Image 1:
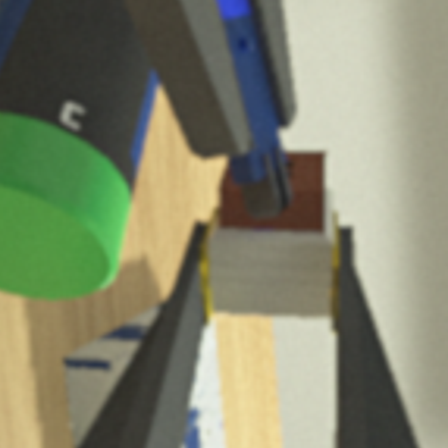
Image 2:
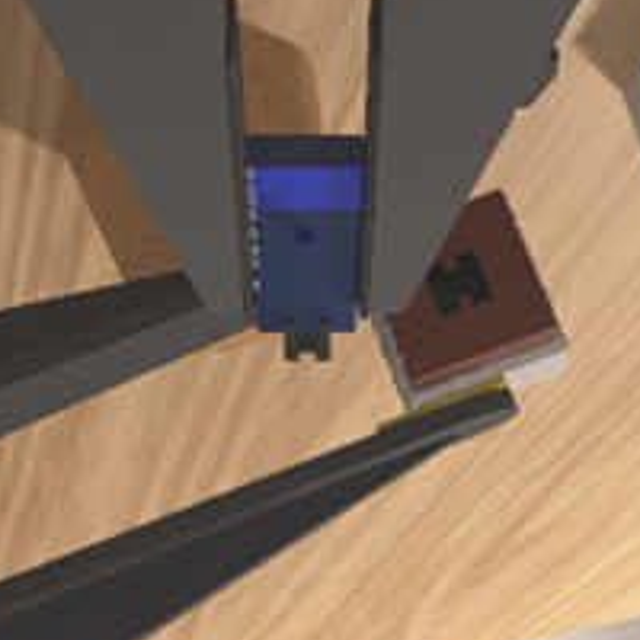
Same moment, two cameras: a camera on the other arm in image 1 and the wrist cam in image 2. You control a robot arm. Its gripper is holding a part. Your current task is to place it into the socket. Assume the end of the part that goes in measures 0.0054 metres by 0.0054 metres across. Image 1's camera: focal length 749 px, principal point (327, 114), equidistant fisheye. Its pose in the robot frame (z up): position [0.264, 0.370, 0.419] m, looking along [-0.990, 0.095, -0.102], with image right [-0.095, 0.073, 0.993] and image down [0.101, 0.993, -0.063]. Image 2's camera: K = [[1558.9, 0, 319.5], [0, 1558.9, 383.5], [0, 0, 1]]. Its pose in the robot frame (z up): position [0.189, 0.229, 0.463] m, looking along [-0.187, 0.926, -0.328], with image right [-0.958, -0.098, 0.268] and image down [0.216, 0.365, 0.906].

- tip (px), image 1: (272, 213)
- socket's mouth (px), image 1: (274, 168)
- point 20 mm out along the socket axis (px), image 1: (275, 57)
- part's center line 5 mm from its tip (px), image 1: (263, 182)
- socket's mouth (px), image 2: (457, 283)
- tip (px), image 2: (307, 347)
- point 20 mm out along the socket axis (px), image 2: (456, 234)
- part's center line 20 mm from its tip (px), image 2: (306, 249)
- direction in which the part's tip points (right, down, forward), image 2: [0.00, 0.49, 0.87]
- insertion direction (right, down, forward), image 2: [0.09, 0.19, 0.98]
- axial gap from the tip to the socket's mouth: 1 mm
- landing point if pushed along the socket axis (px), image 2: (308, 348)
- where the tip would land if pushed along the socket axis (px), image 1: (272, 218)

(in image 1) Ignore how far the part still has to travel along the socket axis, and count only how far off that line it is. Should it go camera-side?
No.

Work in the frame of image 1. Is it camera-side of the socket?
Yes.

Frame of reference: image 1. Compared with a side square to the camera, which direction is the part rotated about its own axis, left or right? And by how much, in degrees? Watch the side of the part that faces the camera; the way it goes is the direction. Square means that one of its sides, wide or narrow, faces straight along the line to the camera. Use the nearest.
Unclear from this view: somewhere between 55.0° left and 14.0° left. A closer look or another angle would help.

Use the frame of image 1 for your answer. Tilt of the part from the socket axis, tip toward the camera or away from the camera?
toward

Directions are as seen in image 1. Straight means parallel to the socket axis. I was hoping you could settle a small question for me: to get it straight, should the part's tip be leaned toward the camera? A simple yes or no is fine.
No

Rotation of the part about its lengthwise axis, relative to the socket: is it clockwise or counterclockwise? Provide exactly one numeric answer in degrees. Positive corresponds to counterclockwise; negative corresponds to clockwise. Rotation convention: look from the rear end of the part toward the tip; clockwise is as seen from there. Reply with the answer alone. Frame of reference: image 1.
-19.4

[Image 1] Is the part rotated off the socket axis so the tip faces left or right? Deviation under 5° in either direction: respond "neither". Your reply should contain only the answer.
right

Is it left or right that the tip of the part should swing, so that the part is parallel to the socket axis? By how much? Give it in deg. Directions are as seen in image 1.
left, 14.7°

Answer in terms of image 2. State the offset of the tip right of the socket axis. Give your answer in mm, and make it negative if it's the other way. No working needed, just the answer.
-17

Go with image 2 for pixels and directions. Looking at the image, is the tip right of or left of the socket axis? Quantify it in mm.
left, 17 mm
